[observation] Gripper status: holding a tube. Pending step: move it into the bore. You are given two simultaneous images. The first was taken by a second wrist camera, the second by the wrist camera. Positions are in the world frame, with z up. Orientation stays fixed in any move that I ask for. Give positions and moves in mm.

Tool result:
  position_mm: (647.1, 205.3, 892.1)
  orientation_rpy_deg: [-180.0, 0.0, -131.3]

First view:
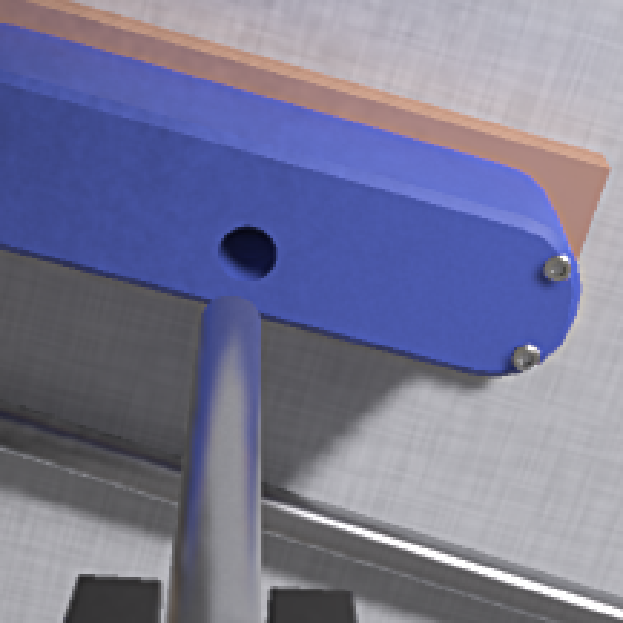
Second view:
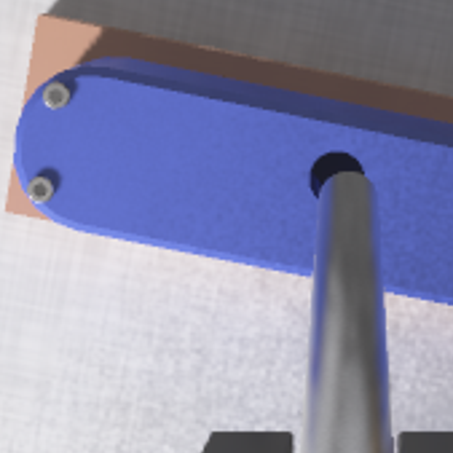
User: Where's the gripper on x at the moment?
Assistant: 647.1 mm
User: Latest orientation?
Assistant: [-180.0, 0.0, -131.3]
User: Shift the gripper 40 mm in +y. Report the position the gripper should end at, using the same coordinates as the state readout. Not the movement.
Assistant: (647.1, 245.3, 892.1)
